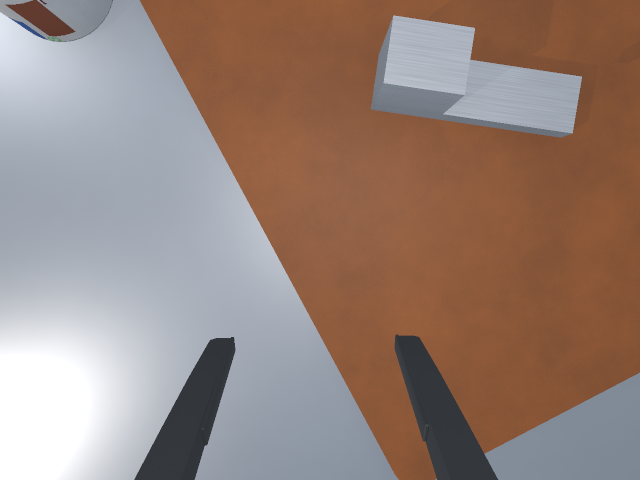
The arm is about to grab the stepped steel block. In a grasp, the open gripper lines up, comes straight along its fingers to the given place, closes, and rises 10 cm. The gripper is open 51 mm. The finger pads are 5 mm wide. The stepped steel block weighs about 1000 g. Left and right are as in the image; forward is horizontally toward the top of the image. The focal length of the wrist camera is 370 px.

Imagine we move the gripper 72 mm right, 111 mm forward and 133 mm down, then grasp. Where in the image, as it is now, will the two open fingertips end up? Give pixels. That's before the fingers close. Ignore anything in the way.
[385, 115] and [461, 114]

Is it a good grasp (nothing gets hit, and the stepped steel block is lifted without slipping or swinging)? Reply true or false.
false
